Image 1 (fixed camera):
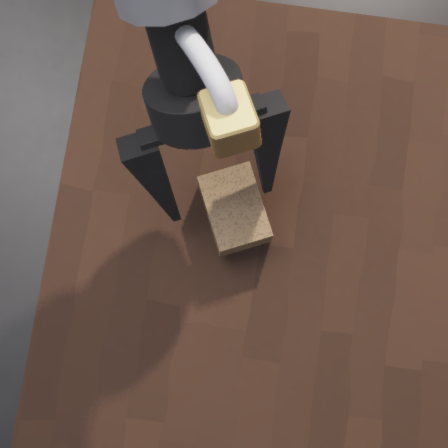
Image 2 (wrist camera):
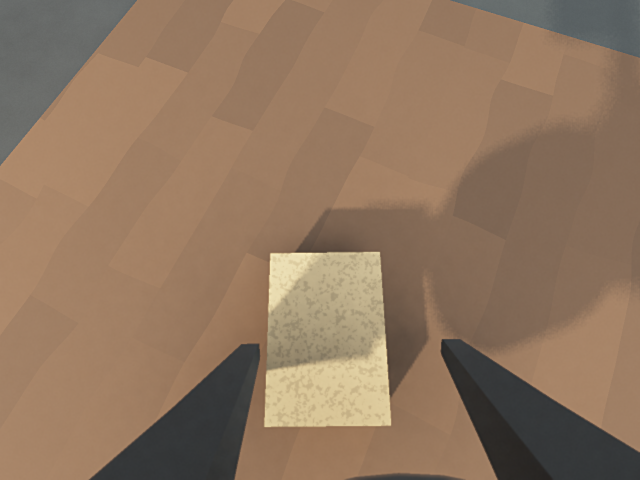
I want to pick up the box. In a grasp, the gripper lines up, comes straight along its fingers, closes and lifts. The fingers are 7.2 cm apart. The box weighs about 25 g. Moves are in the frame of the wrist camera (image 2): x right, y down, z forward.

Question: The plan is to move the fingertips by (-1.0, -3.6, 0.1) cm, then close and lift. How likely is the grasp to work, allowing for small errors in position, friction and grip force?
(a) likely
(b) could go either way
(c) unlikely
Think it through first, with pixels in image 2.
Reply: Open fingertips: (234, 260) and (413, 255)
Their height above the table: 4.0 cm
Way in: clear.
Between the pads: nothing. They close 0.5 cm short of it.
Answer: c

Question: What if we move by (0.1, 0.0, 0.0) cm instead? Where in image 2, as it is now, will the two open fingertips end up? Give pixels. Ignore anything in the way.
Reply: (261, 349) and (442, 345)

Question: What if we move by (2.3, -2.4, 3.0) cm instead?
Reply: (318, 281) and (469, 277)

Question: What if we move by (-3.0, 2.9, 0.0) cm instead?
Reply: (185, 422) and (366, 418)

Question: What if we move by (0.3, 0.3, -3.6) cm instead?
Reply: (252, 394) and (490, 389)
